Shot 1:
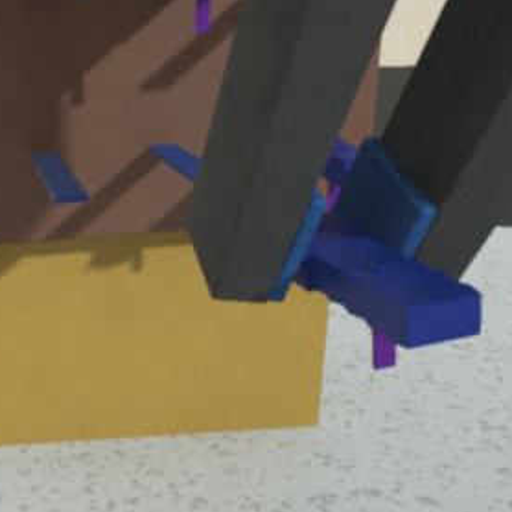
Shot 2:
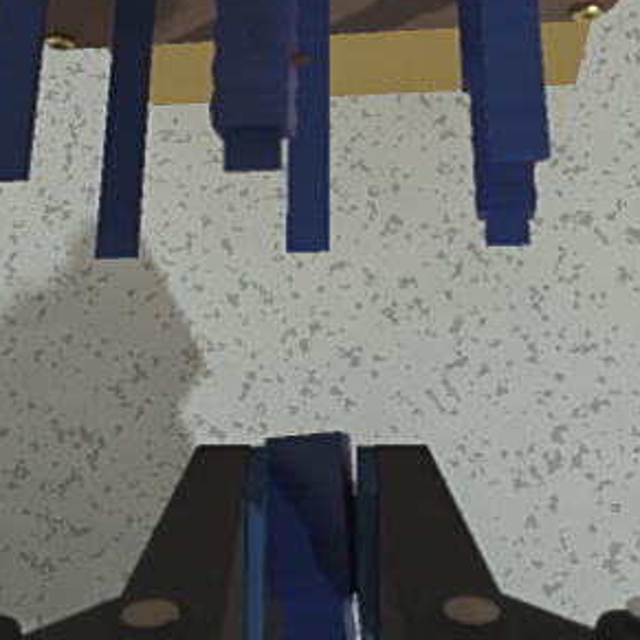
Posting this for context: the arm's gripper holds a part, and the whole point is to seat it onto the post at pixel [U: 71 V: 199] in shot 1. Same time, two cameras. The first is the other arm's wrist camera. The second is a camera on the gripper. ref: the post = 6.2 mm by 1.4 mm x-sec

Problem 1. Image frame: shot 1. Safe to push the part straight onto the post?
No. Tilt the part's back end 4° to the left, pivoting on its leading end. Turn it 7° clockwise, as seen from its back end. Move the part 28.5 mm to the left and 1.7 mm toward the bottom of the picture. Then guide it straight on.
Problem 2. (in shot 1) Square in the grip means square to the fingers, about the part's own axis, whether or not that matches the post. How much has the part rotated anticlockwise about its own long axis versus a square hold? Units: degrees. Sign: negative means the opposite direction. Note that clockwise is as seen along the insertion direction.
+16
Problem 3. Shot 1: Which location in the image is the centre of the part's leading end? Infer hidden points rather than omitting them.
x=276, y=226
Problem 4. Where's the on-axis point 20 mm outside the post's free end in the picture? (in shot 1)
x=89, y=227
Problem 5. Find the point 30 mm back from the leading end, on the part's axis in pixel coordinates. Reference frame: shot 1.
x=390, y=290
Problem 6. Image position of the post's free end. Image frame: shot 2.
x=116, y=257
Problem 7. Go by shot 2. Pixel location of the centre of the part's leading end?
x=307, y=435
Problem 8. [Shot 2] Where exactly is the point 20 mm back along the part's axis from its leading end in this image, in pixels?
x=316, y=597
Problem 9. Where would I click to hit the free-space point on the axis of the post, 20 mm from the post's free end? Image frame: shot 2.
x=105, y=398
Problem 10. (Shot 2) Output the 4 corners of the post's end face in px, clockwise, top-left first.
x=94, y=257, x=135, y=256, x=138, y=258, x=97, y=259
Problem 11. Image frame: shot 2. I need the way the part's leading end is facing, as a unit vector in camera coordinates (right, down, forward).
[-0.07, -0.93, 0.35]
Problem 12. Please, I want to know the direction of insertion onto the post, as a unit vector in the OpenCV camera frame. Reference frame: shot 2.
[-0.01, -0.94, 0.35]
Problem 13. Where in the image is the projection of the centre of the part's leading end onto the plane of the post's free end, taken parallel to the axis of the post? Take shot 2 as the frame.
x=309, y=252
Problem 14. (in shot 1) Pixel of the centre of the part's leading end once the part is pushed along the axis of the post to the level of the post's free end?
x=223, y=190
